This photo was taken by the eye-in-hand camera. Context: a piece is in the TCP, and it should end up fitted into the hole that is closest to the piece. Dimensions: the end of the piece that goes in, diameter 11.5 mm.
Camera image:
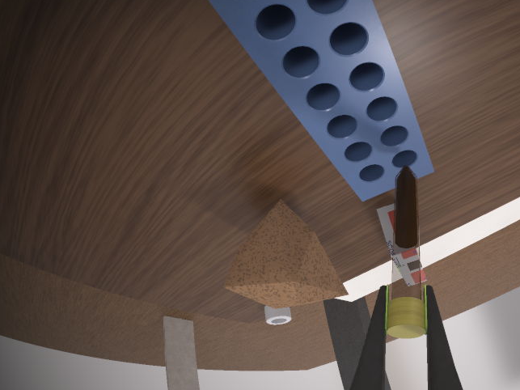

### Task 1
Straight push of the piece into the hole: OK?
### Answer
No. Swing the piece's tail end 13° to the right and 15° away from the viewer, pivoting on its tip. Move the piece 4.2 mm away from the viewer. Then push it straight in.
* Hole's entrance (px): [404, 159]
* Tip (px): [406, 167]
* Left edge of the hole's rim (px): [393, 164]
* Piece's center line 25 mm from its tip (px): [406, 199]
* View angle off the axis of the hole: 50°
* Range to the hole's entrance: 18.2 cm
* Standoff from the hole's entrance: 8.7 mm
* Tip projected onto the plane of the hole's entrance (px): [401, 155]
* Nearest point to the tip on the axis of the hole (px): [409, 170]
